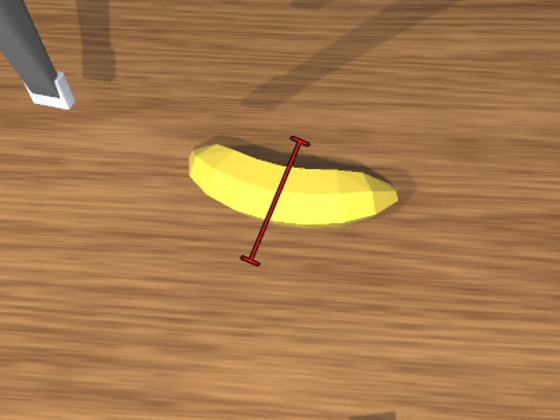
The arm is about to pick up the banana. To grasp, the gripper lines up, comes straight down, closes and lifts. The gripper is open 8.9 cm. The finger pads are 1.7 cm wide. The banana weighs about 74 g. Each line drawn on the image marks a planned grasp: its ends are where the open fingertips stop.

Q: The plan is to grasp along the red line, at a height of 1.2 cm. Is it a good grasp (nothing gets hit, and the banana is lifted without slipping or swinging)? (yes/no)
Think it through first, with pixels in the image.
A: Open fingertips: (250, 260) and (299, 141)
Way in: clear.
The fingers overlap it by 1.8 cm from their tips.
Width at the pads: 3.5 cm
Once gripped, the pads press on it head-on.
Weight: about 74 g
Center of mass: (281, 189), 0.5 cm horizontally from the middle of where it's gripped
The pads can hold that.
Answer: yes
